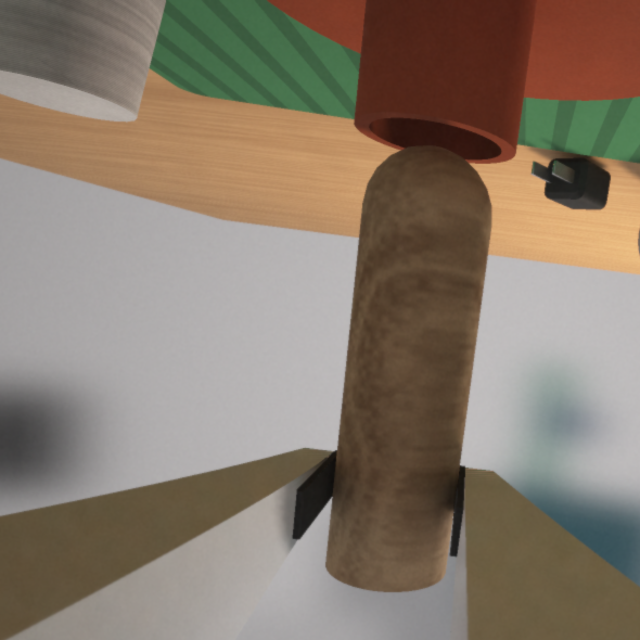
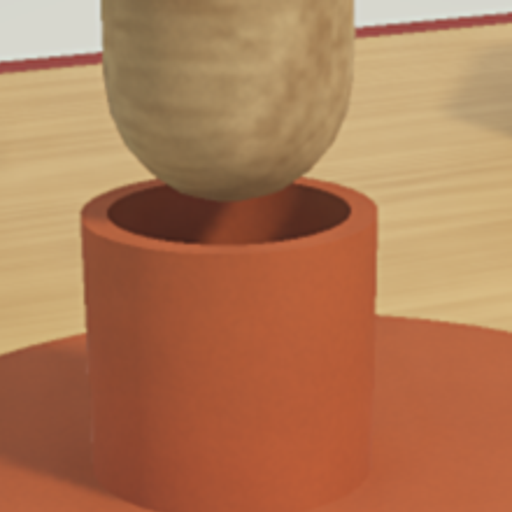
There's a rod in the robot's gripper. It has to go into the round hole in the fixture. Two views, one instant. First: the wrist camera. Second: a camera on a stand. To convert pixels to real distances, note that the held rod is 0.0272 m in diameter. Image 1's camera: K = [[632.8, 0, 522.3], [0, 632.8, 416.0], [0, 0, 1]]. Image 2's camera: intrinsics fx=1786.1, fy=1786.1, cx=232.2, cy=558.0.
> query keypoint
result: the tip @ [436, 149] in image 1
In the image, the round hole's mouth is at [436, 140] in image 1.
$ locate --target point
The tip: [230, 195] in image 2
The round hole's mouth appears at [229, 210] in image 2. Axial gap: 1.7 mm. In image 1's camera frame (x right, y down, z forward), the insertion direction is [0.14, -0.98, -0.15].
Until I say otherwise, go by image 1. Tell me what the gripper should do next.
It's lined up and straight, so guide it straight in.
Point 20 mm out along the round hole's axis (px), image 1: [424, 238]
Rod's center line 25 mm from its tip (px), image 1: [421, 270]
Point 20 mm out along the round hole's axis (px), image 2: [226, 27]
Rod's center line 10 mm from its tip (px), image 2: [229, 105]
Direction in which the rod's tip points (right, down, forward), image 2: [0.01, 0.89, 0.45]
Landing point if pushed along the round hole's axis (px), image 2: [230, 210]
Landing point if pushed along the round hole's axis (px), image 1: [437, 140]
